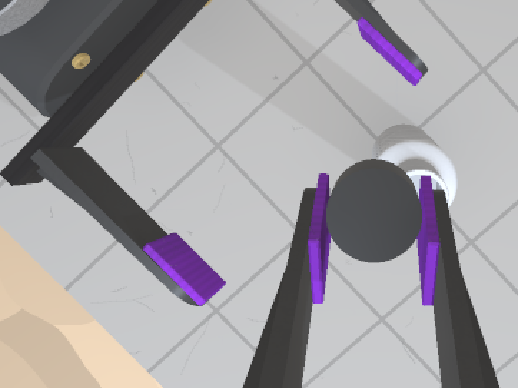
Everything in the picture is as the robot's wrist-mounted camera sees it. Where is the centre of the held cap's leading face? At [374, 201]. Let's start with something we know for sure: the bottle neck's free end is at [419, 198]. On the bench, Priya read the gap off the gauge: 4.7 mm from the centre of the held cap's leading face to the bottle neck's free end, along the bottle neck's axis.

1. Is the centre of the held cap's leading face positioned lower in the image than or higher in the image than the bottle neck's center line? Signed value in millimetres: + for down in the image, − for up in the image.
-0.2
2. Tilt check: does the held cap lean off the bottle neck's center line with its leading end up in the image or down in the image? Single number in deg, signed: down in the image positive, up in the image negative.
0
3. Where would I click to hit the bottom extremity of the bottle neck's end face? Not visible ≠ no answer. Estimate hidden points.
[419, 227]
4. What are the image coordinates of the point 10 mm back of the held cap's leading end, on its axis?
[374, 211]
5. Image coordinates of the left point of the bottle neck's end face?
[390, 198]
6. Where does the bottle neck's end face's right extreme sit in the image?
[449, 198]
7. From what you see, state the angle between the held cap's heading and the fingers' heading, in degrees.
26 deg
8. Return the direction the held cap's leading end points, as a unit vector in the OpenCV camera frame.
[0.02, -0.12, 0.99]
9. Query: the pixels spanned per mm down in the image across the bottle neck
3.8
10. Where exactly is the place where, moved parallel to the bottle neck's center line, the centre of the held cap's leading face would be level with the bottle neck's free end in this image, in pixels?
[374, 197]
